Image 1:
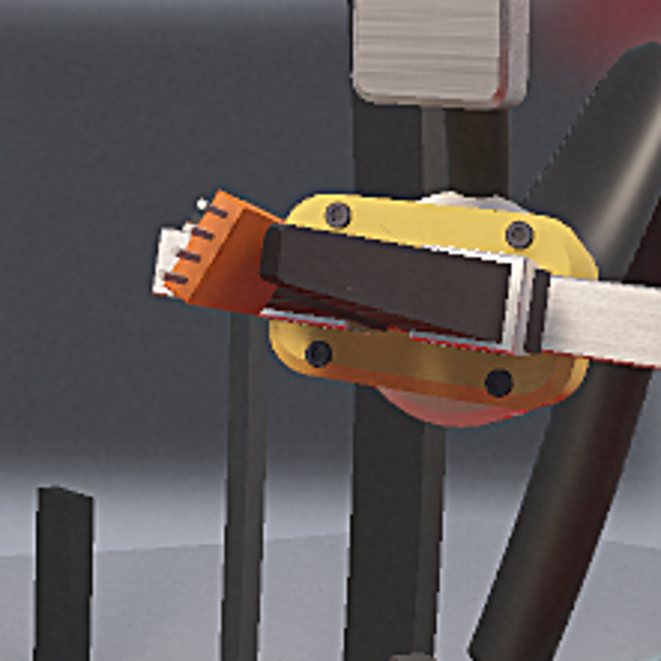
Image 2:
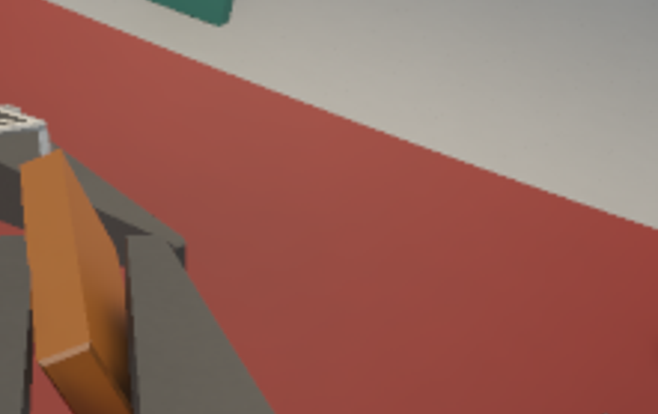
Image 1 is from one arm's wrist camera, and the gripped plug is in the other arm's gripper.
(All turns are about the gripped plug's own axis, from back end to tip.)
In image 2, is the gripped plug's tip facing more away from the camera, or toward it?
away

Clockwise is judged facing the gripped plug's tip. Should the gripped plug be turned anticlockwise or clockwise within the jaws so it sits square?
anticlockwise
